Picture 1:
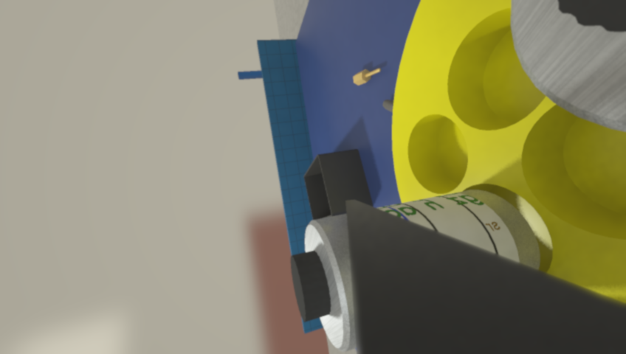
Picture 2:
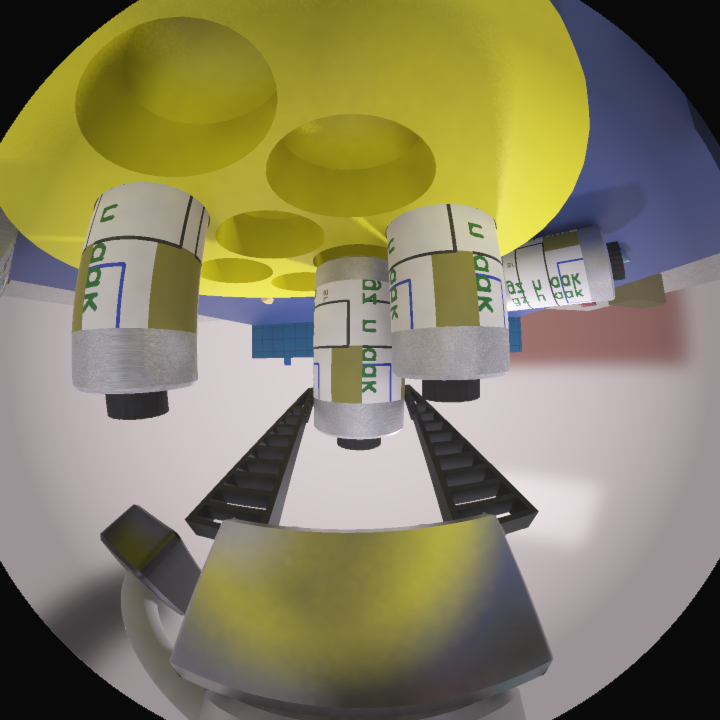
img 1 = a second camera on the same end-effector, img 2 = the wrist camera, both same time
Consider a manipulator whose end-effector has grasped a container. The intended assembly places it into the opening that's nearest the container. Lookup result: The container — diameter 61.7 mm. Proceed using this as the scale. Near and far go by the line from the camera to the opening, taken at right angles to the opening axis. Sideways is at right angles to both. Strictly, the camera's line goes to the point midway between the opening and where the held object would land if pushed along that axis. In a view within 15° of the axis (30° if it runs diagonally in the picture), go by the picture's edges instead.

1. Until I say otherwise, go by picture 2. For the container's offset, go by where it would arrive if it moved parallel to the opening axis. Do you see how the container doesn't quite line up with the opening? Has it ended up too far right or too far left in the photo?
It's ended up too far right.
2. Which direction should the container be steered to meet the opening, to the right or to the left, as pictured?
It should be steered to the left.
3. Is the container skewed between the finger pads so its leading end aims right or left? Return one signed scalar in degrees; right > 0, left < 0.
2
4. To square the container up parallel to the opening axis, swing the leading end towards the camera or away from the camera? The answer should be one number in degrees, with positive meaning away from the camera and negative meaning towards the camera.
-1
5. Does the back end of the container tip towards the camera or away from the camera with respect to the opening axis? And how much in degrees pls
1° towards
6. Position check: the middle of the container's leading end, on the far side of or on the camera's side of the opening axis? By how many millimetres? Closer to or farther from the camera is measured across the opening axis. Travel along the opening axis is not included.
0.7 mm to the camera's side
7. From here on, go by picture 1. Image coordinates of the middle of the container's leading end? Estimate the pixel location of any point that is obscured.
[484, 237]
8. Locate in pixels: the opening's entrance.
[492, 232]
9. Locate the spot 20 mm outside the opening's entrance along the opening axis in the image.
[466, 239]
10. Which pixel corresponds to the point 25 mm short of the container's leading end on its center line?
[452, 246]
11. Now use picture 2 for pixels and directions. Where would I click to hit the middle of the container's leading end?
[359, 270]
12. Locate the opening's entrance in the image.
[357, 262]
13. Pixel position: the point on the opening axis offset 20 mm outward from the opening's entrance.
[357, 288]
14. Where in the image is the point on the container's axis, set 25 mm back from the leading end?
[359, 304]
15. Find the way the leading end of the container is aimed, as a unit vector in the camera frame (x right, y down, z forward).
[0.00, -1.00, 0.03]
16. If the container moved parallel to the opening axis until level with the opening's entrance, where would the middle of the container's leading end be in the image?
[359, 261]
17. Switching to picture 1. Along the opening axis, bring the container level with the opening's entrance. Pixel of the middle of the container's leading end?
[493, 235]
